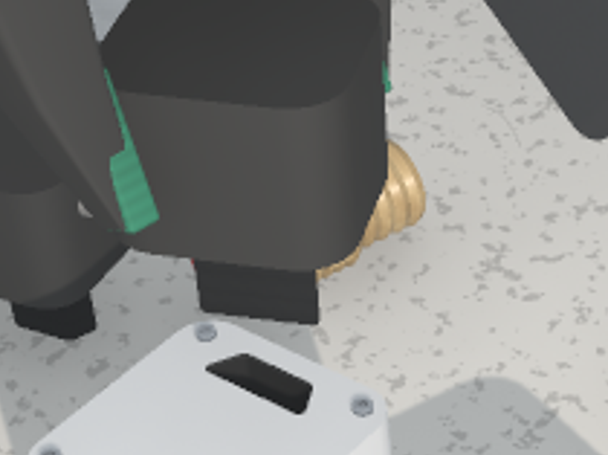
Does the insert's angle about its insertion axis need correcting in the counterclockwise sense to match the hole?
No.
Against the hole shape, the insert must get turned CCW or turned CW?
CW
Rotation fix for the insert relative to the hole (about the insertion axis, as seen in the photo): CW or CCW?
CW
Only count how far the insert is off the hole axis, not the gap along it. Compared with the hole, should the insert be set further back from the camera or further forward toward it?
Further back
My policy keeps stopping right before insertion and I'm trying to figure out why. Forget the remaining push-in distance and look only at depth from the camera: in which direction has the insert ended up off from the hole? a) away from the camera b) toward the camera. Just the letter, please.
b
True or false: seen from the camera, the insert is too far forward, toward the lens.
True
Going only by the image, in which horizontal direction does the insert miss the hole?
Rightward
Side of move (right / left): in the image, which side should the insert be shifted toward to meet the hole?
Left
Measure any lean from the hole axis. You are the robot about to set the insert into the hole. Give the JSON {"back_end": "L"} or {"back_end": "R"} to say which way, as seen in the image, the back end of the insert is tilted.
{"back_end": "R"}
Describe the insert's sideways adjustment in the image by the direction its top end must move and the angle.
Left, 2°
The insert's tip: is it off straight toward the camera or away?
Toward, by 2°.
